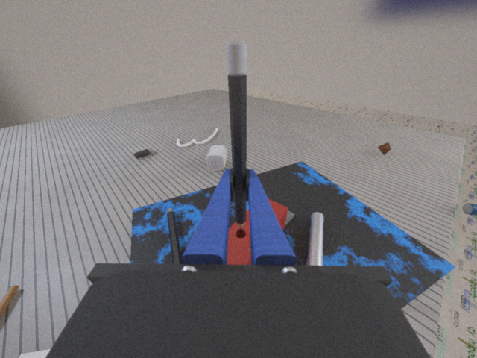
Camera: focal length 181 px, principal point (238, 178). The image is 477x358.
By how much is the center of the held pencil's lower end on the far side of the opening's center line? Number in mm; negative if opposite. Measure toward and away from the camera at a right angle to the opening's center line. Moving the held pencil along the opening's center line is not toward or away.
-11.0
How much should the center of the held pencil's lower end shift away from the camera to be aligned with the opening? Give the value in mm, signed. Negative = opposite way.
+11.0
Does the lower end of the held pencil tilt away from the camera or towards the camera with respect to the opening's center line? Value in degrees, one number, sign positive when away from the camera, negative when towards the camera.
0
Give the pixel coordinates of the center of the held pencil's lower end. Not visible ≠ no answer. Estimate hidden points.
(240, 229)
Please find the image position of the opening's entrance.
(240, 233)
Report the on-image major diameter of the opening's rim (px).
11 px
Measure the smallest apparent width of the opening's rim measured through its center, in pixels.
9 px
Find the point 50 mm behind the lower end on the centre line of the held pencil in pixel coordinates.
(239, 183)
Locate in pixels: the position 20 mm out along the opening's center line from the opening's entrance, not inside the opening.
(240, 219)
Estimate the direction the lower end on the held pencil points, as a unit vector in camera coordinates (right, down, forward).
[0.02, 0.81, 0.59]
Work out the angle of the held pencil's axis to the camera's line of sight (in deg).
38 degrees
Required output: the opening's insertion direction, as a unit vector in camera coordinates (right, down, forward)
[0.02, 0.81, 0.59]
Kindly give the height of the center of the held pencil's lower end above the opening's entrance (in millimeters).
19.6 mm
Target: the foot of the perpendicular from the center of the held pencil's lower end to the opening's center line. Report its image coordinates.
(240, 219)
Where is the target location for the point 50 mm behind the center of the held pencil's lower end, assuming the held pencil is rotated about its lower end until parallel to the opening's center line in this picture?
(239, 183)
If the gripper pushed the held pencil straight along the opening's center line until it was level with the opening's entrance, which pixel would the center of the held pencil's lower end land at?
(241, 242)
